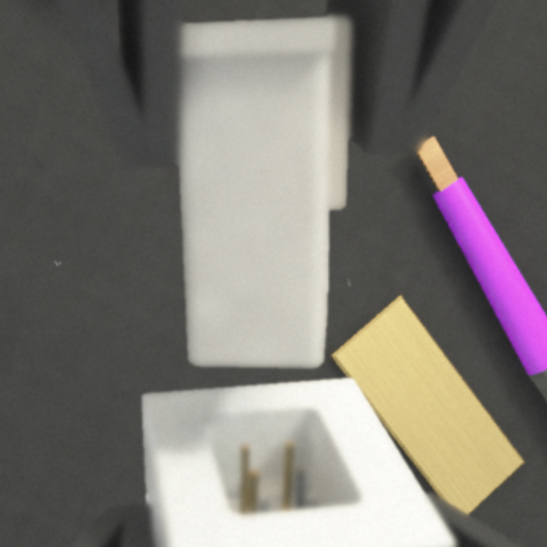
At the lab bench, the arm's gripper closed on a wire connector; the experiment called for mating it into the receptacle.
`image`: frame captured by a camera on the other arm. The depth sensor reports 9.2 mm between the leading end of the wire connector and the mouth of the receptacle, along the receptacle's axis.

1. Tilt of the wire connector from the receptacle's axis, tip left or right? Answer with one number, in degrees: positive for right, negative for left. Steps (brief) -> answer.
Tip at (262, 335)
20 mm back along its center line: (259, 97)
If it were straight, that would be at (270, 101)
The difference has a component of 10.7 px left
At about 12.83 px/mm, that's 10.7 / 12.83 = 0.8 mm
Its rear end leans asin(0.8 / 20) = 2° that way, so its tip points right
So: 2

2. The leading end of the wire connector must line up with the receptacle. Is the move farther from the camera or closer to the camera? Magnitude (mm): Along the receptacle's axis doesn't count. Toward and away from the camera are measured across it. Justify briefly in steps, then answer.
Tip at (262, 335), receptacle at (277, 456)
Gap along the axis ≈ 9.2 mm
Pushed straight in, it lands at (259, 424)
Its miss has a component of 31.2 px farther from the camera
Scale that way ≈ 5.92 px/mm
Offset = 31.2 / 5.92 = 5.3 mm
So: closer, 5.3 mm

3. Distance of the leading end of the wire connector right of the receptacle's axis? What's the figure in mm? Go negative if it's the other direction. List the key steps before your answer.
Tip at (262, 335), receptacle at (277, 456)
Gap along the axis ≈ 9.2 mm
Pushed straight in, it lands at (259, 424)
Its miss has a component of 19.5 px left
Scale that way ≈ 11.04 px/mm
Offset = 19.5 / 11.04 = 1.8 mm
So: -1.8

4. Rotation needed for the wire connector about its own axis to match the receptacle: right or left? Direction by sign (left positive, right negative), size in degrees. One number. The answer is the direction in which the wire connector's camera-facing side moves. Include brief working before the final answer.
Across its tip, its midline runs from (201, 335) to (324, 336)
Matched to the receptacle, that would run from (201, 341) to (322, 330)
So it's rolled about 17° left
So: -17

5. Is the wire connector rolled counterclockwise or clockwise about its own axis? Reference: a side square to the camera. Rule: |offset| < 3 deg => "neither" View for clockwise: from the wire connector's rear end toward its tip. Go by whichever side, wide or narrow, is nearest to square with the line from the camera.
clockwise

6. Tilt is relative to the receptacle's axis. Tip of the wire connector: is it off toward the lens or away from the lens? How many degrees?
Toward the lens, 6°

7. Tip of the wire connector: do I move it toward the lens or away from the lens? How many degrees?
Away from the lens, 6°

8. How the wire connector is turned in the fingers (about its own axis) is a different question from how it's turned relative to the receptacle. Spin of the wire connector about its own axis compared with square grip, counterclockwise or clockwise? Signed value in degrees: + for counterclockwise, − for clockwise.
-21

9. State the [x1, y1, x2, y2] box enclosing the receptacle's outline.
[201, 405, 368, 517]

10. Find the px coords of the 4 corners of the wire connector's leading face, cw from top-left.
(213, 308), (326, 309), (322, 369), (187, 366)

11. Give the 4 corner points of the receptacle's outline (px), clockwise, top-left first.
(201, 414), (317, 405), (368, 504), (229, 517)

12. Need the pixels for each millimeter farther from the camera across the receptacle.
6.3

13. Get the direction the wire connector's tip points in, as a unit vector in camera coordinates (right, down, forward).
[0.04, 0.92, 0.39]
